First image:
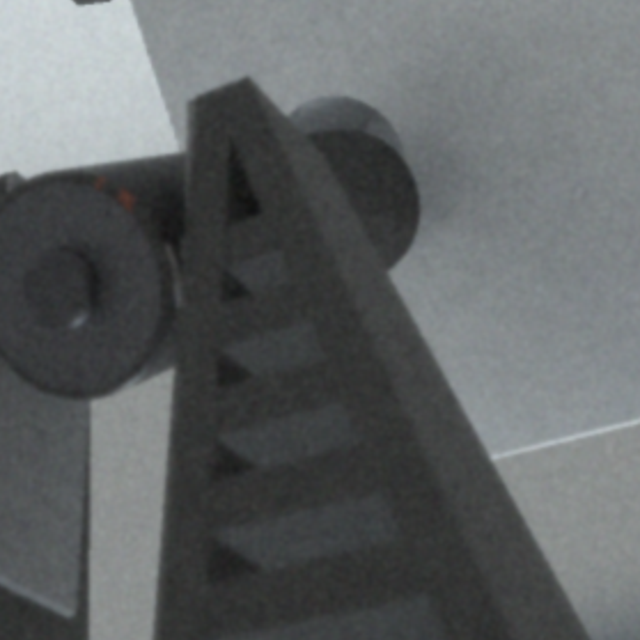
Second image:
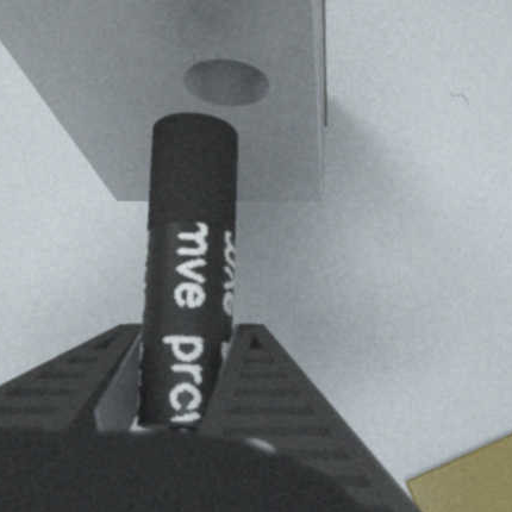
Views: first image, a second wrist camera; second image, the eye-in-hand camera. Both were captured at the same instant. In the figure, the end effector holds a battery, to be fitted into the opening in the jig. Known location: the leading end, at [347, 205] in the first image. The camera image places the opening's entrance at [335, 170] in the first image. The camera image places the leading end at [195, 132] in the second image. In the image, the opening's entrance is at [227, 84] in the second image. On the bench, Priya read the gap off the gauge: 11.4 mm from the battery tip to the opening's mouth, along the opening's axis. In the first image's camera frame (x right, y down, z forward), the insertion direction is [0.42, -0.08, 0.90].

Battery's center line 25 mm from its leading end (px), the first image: [236, 238]
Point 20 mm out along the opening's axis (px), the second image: [223, 189]
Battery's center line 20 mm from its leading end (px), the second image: [191, 244]
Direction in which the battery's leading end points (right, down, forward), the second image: [0.00, -0.98, 0.20]
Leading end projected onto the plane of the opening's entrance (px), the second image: [198, 71]
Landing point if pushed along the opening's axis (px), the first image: [386, 194]
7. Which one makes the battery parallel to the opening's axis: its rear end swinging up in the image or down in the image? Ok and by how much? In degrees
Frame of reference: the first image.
0 degrees
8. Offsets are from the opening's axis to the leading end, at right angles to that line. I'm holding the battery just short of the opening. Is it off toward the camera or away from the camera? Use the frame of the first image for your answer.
It's off toward the camera.
